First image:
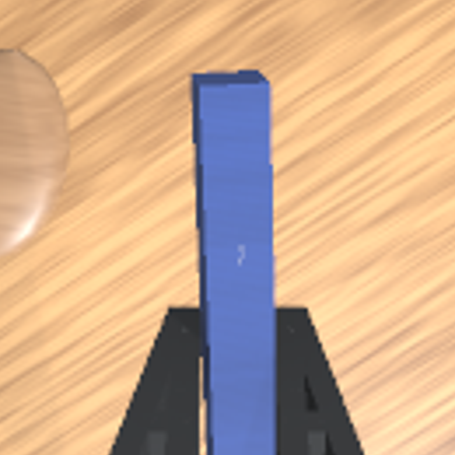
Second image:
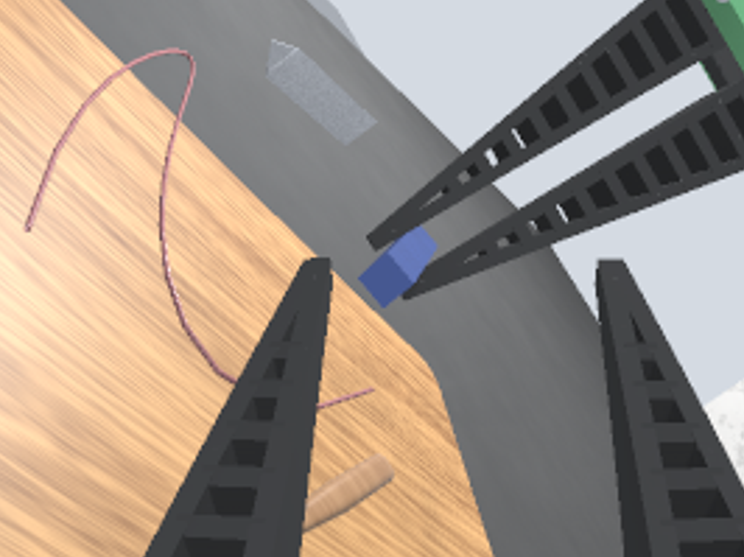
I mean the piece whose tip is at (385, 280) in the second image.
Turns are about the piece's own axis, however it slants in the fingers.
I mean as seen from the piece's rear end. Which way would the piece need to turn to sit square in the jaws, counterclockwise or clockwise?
Counterclockwise
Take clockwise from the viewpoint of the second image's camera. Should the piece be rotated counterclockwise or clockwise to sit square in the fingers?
Clockwise
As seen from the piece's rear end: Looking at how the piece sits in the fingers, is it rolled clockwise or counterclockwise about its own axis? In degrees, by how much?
Clockwise, 9°
